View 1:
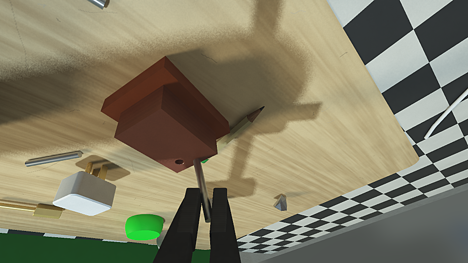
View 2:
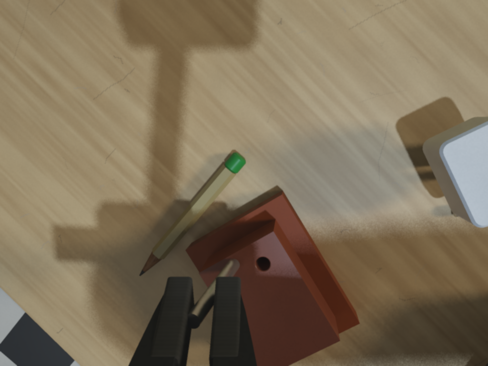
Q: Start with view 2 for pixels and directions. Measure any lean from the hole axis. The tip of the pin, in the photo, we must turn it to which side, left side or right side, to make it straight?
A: left

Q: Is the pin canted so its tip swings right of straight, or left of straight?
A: Right

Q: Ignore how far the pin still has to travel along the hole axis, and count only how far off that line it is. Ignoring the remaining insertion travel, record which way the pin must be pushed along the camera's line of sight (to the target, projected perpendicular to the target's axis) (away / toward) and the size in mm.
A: Toward, 4.3 mm

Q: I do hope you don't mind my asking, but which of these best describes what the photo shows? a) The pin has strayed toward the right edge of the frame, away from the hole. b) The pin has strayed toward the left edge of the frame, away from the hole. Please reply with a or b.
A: b

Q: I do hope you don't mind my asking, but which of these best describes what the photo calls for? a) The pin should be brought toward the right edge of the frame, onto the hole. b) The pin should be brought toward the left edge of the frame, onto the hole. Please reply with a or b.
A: a

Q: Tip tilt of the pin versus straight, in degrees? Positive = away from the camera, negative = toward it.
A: -6°

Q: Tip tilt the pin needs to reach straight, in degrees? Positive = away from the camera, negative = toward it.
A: +6°
